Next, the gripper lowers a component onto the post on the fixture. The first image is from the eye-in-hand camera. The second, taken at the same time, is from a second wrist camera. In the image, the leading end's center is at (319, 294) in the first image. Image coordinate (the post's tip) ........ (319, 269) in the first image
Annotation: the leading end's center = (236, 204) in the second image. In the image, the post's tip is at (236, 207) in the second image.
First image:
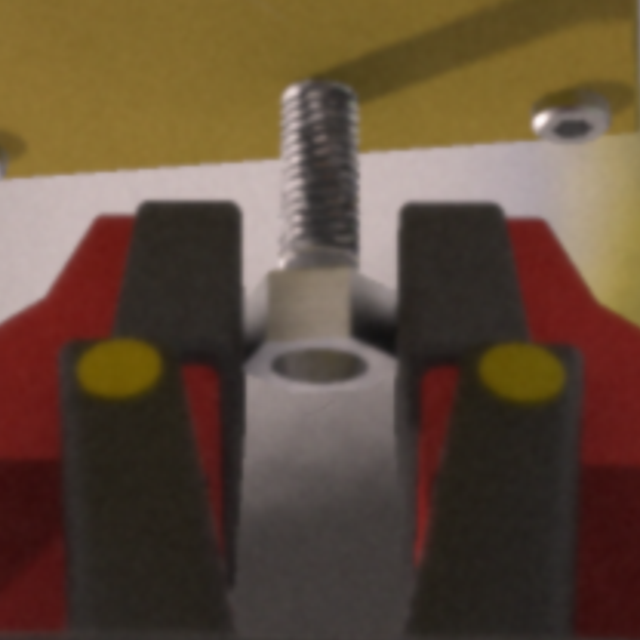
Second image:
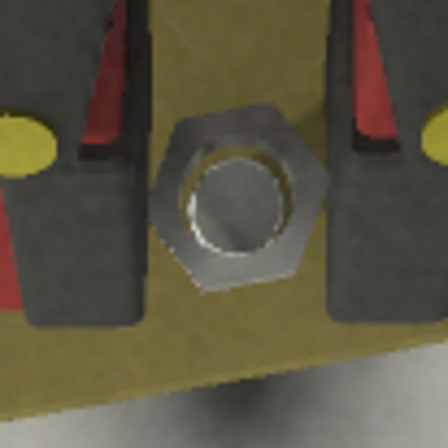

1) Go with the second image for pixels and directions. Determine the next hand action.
It's lined up and straight, so push it straight on.
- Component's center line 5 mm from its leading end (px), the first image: (319, 365)
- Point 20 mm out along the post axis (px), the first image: (319, 575)
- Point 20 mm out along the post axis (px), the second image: (236, 170)
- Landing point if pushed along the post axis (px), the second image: (236, 207)
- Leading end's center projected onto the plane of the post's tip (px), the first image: (319, 268)

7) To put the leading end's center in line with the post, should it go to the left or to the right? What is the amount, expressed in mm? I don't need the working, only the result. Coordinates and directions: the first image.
0.0 mm
